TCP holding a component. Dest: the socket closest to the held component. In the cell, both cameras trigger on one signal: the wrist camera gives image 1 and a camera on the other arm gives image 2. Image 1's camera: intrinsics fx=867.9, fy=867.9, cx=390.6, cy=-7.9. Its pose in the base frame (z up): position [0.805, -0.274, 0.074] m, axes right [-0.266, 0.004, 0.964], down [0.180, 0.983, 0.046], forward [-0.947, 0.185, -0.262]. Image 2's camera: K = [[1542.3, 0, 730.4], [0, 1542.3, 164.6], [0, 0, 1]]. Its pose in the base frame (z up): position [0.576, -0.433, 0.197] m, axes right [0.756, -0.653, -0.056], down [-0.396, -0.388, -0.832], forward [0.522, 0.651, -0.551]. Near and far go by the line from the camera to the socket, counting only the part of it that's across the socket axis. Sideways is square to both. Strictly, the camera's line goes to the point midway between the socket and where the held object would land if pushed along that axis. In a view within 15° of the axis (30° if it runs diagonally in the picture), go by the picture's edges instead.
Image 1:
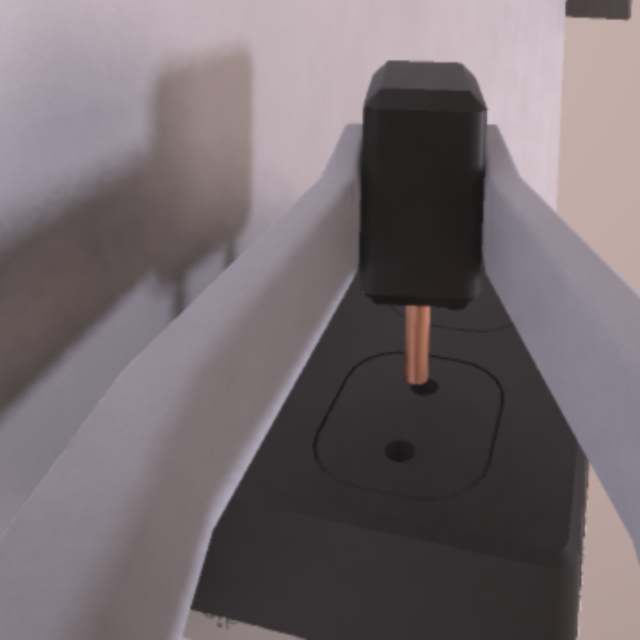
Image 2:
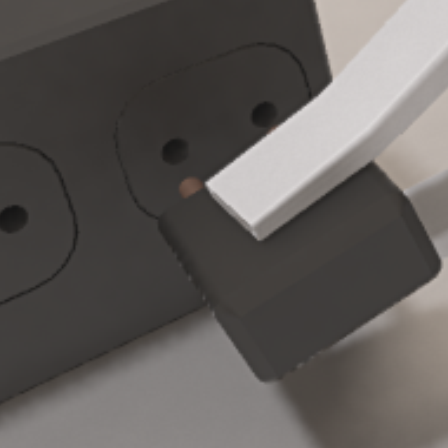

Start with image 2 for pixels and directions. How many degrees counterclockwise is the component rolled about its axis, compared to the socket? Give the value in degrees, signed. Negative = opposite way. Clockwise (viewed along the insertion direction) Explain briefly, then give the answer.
Across its tip, its midline runs from (180, 192) to (286, 128)
Matched to the socket, that would run from (174, 181) to (290, 139)
So it's rolled about 13° counterclockwise
Final answer: 13
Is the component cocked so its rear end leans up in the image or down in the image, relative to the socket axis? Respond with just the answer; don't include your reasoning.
Down
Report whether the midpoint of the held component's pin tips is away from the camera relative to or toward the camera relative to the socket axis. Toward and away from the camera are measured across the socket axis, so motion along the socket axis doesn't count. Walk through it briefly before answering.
Image 2: tip at (233, 160), socket at (220, 132)
Image 1: tip at (415, 354), socket at (412, 416)
Let g be the gap along the axis, d the offset away from image 2's camera, and s the offset downward in image 2
s ≈ 2.3 mm
In image 2 it looks 5.4 mm out along the axis: 0.56 g + 0.83 d - 0.01 s = 5.4
In image 1 it looks 10.7 mm out along the axis: 0.8 g - 0.15 d + 0.58 s = 10.7
Solving: g = 11.5 mm, d = -1.2 mm
Final answer: Toward
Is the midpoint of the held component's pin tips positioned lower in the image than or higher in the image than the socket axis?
Lower
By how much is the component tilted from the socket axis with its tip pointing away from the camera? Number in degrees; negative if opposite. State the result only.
3
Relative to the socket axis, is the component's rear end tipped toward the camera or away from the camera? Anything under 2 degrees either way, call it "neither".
Toward
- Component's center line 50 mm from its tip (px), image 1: (424, 95)
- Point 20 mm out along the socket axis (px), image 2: (266, 172)
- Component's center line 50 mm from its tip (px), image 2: (330, 285)
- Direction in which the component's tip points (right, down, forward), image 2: [-0.56, -0.43, 0.71]
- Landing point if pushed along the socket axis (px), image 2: (208, 138)
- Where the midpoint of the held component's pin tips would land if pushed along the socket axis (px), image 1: (415, 408)
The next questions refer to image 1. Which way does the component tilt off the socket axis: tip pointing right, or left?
Left
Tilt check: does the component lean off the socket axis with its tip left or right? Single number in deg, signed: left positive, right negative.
2
